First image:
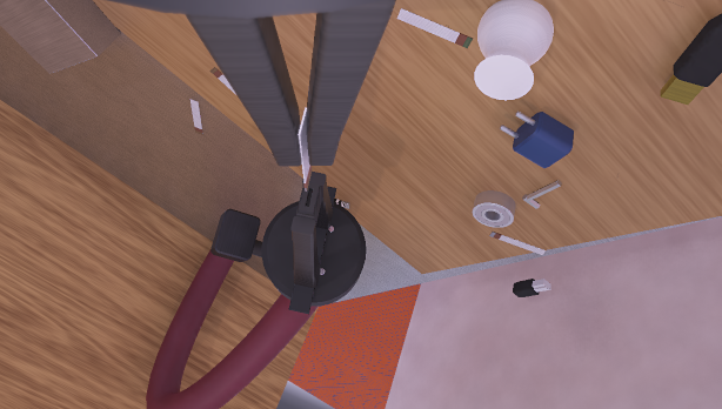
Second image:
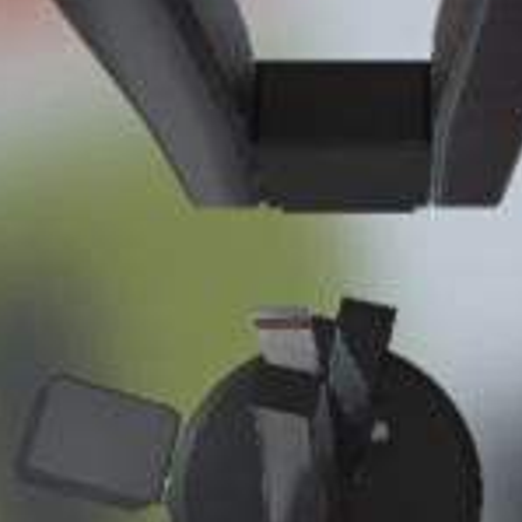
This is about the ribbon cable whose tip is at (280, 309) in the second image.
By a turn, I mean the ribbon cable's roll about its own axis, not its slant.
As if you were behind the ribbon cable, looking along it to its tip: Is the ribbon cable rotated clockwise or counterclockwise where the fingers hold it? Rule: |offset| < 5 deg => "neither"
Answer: Clockwise
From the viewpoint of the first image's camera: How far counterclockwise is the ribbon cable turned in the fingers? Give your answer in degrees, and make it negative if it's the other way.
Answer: -13
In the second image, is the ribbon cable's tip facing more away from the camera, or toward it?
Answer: Toward
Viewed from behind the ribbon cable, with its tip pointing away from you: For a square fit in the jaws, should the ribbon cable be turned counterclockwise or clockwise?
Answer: Counterclockwise
